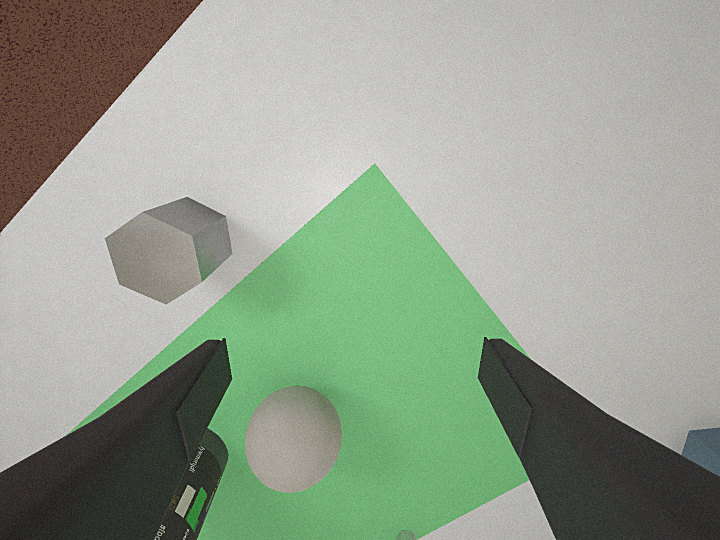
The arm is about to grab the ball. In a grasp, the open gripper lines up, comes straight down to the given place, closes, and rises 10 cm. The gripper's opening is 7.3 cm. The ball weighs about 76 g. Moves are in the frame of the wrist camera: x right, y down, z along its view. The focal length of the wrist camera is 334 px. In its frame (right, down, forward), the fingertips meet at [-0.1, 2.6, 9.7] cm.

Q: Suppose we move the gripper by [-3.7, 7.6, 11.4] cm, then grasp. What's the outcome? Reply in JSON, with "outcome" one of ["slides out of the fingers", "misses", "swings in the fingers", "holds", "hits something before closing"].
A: {"outcome": "holds"}

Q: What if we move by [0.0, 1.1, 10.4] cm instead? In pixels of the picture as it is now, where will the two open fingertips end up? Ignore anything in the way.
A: [296, 331] and [418, 330]

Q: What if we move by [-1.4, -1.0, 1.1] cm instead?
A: [198, 318] and [424, 318]

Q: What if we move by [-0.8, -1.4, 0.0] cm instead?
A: [200, 311] and [451, 310]

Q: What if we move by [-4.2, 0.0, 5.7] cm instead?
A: [186, 326] and [345, 325]

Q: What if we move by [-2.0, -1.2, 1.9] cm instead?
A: [193, 310] and [403, 309]

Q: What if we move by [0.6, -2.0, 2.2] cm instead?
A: [271, 287] and [475, 286]

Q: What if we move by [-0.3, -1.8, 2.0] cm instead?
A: [242, 291] and [451, 290]

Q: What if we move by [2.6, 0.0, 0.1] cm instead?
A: [320, 358] and [567, 357]
